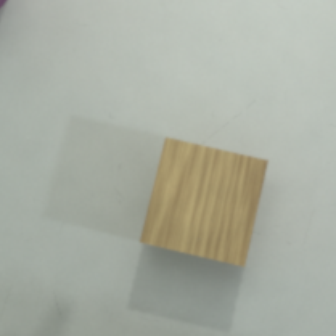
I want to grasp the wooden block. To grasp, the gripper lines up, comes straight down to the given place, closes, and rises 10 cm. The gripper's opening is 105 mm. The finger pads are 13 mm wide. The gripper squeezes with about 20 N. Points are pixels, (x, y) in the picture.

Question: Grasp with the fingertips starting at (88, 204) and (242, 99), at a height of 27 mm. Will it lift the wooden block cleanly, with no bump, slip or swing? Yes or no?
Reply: No
